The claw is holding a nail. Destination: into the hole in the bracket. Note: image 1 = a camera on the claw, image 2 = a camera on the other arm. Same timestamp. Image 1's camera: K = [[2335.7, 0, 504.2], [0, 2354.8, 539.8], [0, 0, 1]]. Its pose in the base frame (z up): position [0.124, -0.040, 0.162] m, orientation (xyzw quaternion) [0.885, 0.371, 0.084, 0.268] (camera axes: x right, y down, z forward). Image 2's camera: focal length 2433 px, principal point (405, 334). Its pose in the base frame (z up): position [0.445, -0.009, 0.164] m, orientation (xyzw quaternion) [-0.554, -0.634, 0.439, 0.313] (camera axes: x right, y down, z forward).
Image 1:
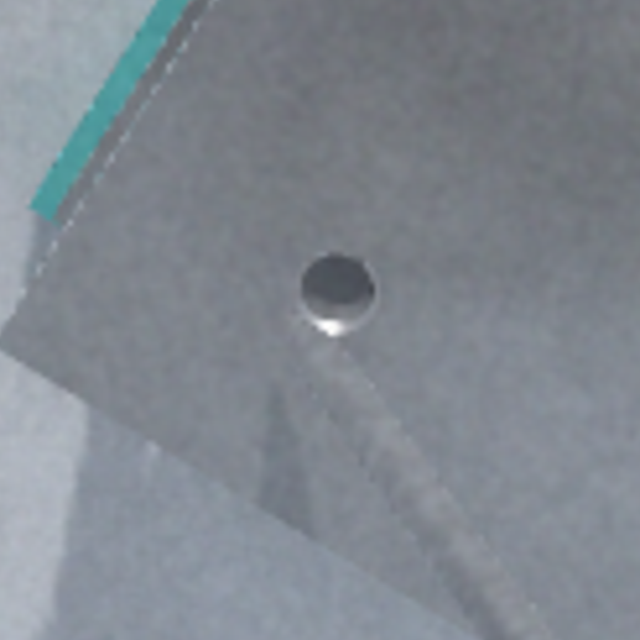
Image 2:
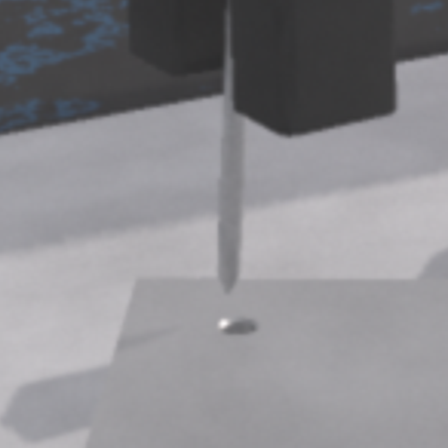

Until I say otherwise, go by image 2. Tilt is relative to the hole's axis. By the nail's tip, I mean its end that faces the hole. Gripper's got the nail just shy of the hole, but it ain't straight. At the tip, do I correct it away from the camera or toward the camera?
Toward
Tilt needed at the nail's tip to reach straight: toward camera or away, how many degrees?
Toward, 27.8°
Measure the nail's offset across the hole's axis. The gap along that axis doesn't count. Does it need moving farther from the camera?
No.
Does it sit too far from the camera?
Yes.
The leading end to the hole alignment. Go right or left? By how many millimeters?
Right, 1.3 mm
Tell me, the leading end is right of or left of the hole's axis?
Left
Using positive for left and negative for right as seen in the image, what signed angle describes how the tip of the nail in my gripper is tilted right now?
2.9°
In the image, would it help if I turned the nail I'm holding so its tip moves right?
Yes
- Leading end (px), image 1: (289, 315)
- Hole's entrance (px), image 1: (336, 292)
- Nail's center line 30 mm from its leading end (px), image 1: (497, 610)
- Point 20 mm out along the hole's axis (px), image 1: (314, 431)
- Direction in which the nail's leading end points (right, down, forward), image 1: [-0.43, -0.58, 0.69]
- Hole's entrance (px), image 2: (238, 326)
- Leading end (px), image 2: (227, 293)
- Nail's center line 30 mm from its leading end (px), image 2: (234, 145)
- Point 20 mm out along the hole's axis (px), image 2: (233, 188)
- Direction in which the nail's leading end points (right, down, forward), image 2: [-0.08, 0.61, 0.79]
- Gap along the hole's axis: 3.8 mm
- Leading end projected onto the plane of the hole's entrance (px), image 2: (228, 319)
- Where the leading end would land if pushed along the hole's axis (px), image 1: (294, 291)
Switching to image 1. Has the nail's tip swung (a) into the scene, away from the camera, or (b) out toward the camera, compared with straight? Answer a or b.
b
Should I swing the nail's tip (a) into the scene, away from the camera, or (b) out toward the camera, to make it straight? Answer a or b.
a
